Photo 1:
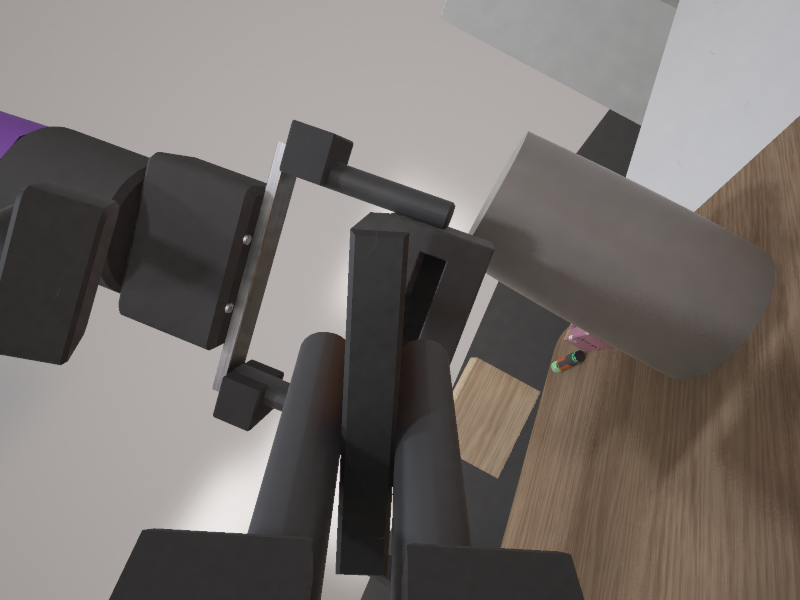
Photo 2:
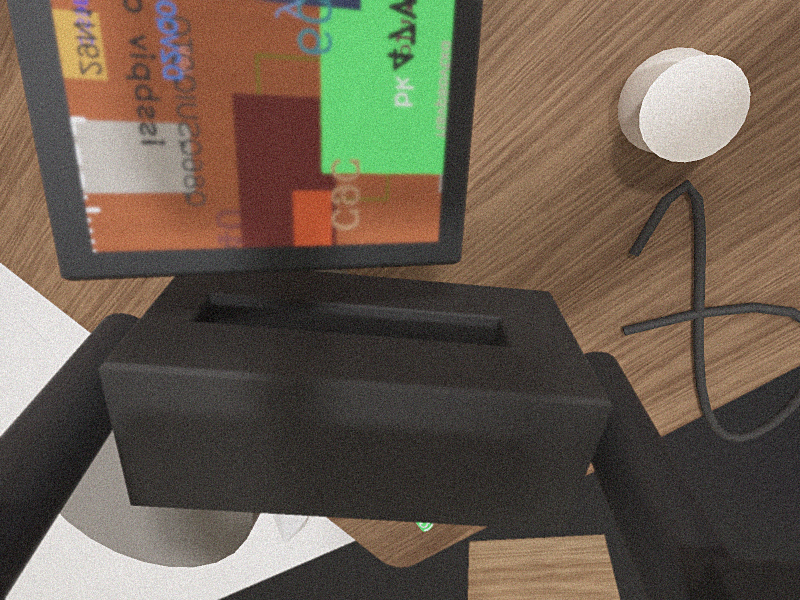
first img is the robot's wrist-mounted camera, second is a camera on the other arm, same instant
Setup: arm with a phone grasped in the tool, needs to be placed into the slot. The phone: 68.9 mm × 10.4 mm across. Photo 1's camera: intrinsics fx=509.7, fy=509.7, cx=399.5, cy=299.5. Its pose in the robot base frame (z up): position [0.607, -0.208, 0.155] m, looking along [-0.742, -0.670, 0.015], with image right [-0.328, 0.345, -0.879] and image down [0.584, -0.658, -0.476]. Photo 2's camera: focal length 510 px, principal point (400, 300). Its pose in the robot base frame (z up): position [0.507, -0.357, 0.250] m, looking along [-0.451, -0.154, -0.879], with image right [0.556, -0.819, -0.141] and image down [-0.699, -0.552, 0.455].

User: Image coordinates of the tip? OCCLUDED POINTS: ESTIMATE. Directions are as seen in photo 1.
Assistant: (378, 298)

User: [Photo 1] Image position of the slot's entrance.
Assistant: (407, 330)

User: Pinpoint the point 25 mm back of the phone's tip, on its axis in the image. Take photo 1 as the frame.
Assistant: (377, 311)

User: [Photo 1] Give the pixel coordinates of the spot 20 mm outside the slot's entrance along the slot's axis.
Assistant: (400, 342)

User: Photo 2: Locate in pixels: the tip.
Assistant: (280, 265)

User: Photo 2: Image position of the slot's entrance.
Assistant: (355, 318)

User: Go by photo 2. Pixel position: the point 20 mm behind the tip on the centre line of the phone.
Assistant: (275, 155)

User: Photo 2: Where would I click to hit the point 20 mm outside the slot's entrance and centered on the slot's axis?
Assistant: (361, 239)

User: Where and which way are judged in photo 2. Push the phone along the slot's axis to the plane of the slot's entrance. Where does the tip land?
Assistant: (281, 349)

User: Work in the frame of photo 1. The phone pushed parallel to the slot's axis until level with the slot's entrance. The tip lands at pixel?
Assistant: (387, 290)

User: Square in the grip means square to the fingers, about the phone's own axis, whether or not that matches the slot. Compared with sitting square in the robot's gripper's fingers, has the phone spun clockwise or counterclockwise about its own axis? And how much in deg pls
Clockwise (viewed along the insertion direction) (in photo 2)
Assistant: Counterclockwise, 1°

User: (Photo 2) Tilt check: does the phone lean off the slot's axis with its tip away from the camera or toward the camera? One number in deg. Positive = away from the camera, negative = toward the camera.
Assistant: -10

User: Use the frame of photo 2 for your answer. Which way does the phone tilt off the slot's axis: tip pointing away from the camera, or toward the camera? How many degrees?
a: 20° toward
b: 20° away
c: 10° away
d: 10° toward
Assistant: d

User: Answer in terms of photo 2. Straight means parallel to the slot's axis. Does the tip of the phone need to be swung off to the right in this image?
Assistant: No.

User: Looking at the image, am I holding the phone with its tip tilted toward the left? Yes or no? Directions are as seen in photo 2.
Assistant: No

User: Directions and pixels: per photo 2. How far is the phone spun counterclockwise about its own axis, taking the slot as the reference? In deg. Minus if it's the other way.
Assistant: +15

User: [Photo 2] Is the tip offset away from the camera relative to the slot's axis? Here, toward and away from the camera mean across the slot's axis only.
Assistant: No

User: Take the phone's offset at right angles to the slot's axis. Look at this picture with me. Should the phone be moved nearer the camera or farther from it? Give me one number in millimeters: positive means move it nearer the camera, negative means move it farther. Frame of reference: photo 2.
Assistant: -13 mm

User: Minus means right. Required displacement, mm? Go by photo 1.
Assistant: -9 mm

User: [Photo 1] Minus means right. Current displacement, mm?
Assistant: 9 mm
